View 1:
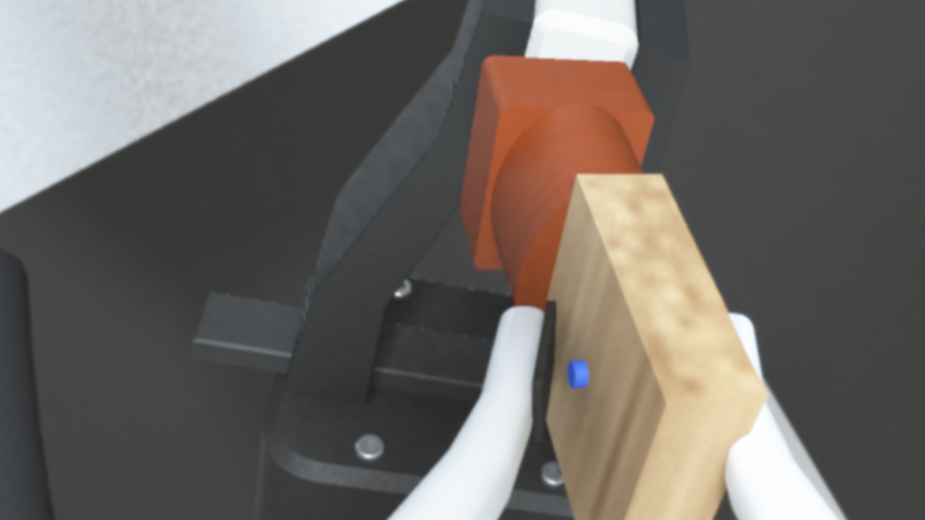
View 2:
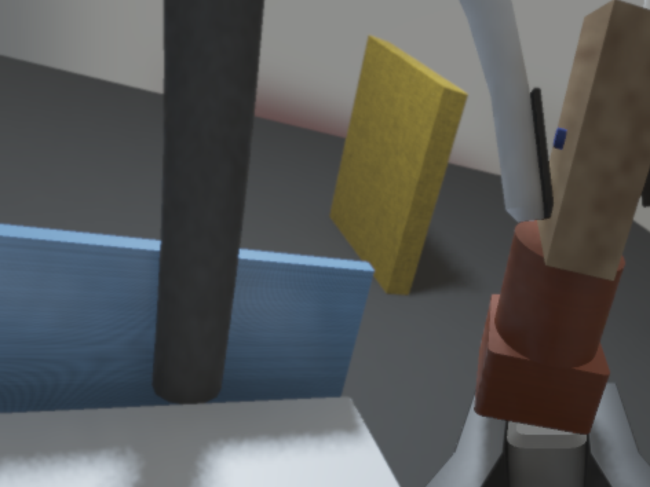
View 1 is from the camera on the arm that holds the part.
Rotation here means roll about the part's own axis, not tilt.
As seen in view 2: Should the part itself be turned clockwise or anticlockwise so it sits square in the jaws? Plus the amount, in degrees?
Anticlockwise, 12 deg

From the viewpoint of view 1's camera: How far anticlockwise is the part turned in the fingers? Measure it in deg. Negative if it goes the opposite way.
-12
